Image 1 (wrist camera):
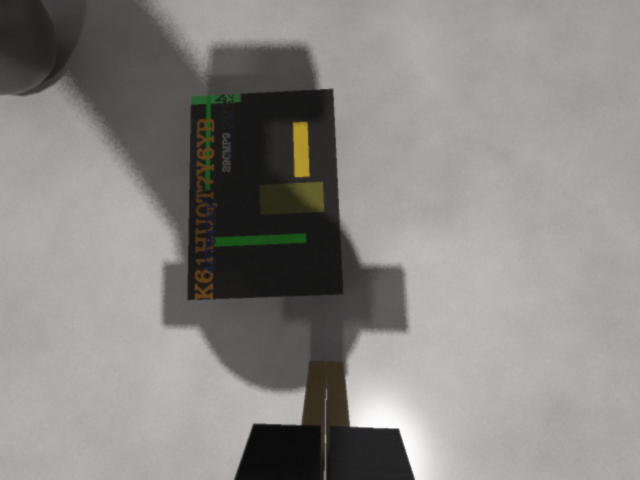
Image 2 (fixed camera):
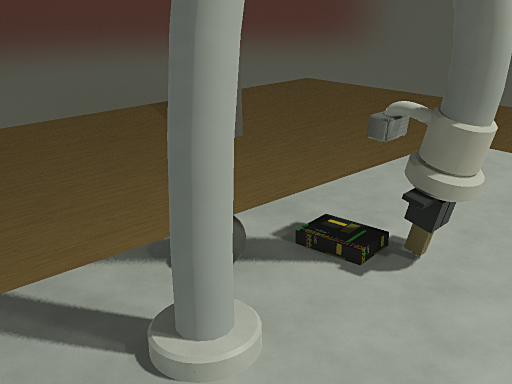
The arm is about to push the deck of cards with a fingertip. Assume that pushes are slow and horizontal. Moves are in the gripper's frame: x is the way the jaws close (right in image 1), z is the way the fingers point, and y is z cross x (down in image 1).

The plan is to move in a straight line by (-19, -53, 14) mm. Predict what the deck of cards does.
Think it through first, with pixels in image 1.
The push goes from (326, 381) to (282, 241).
In image 1, it goes mostly up.
The center of mass is at (267, 196).
The push's line passes through the center of mass.
Pushing up, through the center of mass, slides it with almost no turn.
Answer: It slides along with almost no turn.

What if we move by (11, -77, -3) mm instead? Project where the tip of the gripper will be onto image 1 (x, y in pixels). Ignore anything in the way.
(360, 181)

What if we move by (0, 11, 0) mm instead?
(325, 407)
